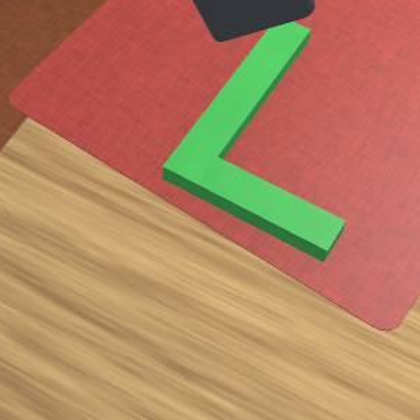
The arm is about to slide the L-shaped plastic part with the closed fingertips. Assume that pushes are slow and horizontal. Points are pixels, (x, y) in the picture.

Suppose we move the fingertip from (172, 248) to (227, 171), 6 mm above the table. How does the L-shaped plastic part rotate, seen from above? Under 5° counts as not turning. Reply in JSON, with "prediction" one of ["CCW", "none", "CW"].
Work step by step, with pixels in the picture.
In the picture, it goes mostly up.
The center of mass is at (250, 138).
The push's line passes through the center of mass.
Pushing up, through the center of mass, slides it with almost no turn.
Answer: {"prediction": "none"}
